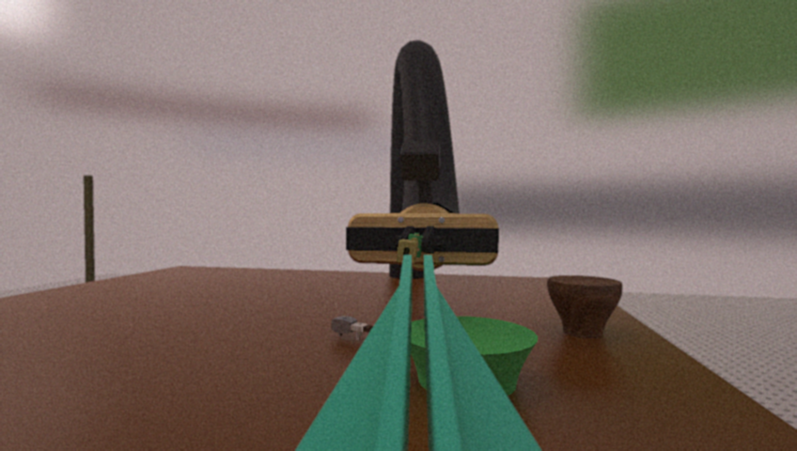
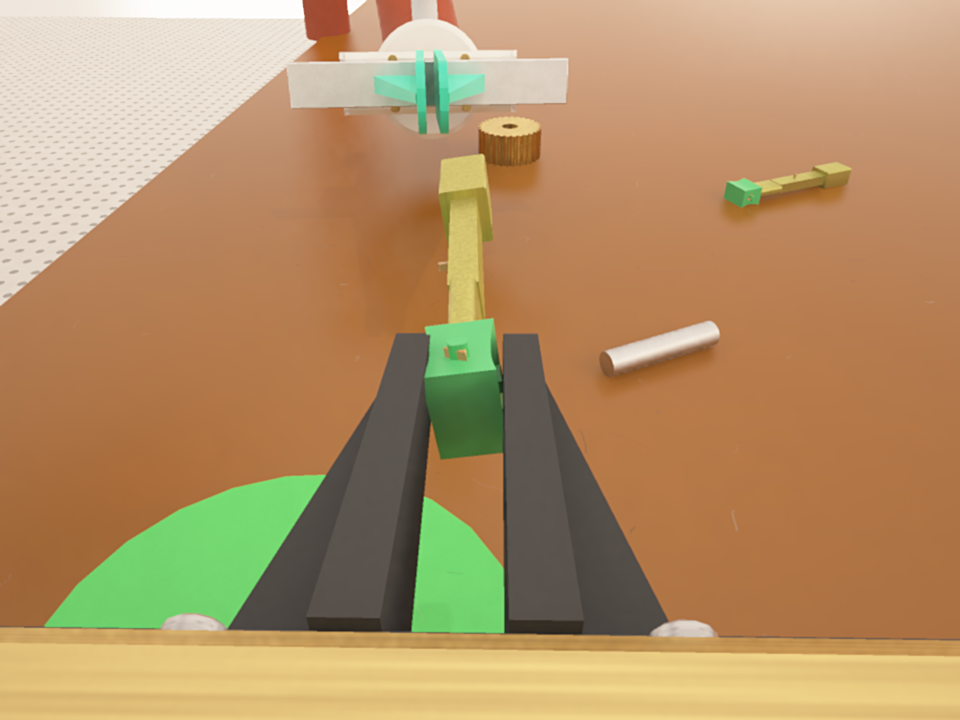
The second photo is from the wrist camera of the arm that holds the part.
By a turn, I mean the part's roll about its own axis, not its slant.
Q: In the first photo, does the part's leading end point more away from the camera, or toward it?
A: Toward
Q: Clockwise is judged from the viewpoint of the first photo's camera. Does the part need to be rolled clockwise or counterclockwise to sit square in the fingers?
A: Counterclockwise
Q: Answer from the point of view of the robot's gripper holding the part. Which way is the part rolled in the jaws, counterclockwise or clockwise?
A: Counterclockwise
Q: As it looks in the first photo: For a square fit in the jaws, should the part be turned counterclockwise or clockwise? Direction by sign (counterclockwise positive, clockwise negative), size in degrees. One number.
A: +7
